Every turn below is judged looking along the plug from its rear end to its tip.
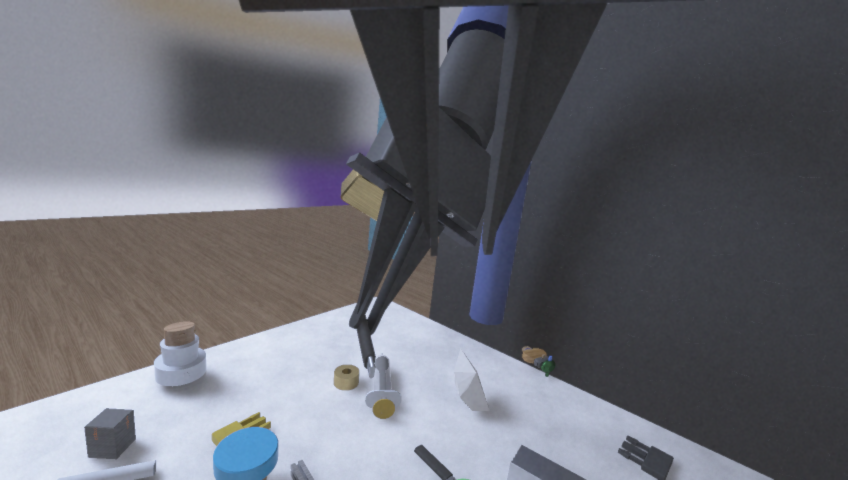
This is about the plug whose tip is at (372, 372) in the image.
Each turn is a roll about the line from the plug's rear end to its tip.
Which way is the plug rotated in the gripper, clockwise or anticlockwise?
Clockwise
